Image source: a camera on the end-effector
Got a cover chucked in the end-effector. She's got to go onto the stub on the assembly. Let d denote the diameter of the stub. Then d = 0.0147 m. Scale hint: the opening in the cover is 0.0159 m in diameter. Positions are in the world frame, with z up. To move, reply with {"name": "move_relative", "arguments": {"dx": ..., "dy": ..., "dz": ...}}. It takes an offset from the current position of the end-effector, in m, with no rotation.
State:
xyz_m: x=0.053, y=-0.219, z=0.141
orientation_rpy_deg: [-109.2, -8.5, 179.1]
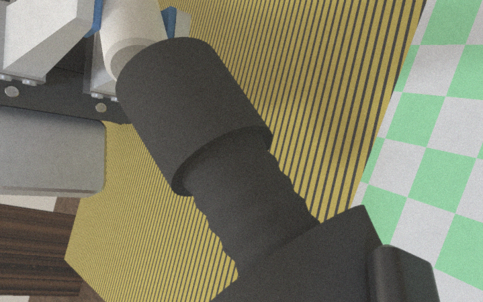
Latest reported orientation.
[-109.2, -8.5, 179.1]
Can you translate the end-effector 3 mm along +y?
{"name": "move_relative", "arguments": {"dx": 0.000, "dy": 0.003, "dz": 0.000}}
